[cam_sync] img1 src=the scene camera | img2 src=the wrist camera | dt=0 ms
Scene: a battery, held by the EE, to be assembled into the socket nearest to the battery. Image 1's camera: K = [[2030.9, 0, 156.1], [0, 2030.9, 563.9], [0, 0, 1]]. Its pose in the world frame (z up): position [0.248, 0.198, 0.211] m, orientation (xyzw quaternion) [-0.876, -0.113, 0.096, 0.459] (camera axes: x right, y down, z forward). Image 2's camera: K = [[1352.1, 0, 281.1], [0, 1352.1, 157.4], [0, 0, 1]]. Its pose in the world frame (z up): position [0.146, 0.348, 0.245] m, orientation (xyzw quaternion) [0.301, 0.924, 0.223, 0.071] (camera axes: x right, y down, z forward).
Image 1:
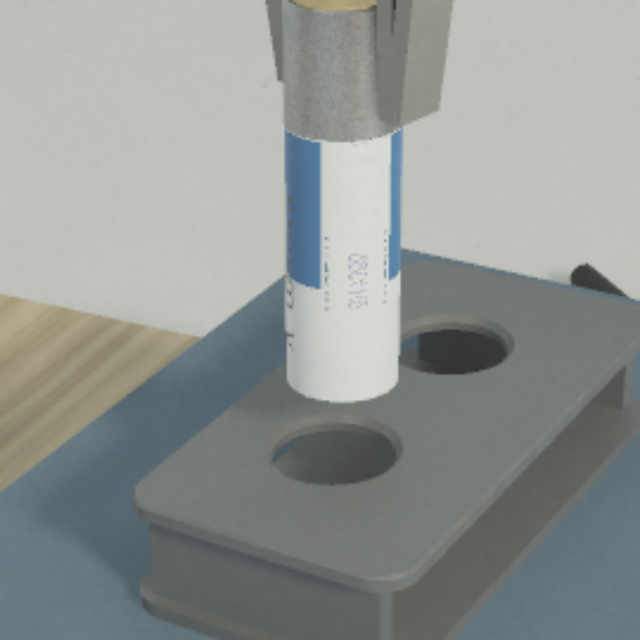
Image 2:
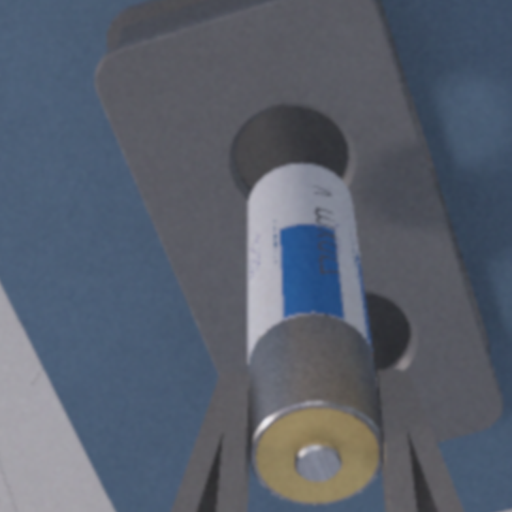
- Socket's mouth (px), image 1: (333, 448)
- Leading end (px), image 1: (342, 379)
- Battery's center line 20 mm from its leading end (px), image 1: (342, 233)
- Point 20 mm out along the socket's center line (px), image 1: (330, 310)
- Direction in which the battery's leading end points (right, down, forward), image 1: [0.04, 0.85, 0.52]
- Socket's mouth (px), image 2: (292, 160)
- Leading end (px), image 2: (300, 207)
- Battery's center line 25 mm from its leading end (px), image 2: (307, 315)
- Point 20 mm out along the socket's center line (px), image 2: (294, 231)
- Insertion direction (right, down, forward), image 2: [0.00, -0.46, 0.89]
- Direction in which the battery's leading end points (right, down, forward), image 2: [-0.02, -0.49, 0.87]
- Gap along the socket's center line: 8.9 mm
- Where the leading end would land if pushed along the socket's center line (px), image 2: (299, 177)
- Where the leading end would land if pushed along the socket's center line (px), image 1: (343, 438)

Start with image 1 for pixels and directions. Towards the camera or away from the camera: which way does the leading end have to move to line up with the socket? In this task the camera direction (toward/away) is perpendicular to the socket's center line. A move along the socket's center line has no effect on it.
Towards

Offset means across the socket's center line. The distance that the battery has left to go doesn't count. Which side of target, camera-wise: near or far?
Far.

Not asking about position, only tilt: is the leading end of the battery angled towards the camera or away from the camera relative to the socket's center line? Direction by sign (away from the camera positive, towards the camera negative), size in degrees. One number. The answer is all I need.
-2

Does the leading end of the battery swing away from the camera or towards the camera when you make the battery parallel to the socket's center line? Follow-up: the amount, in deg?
2° away
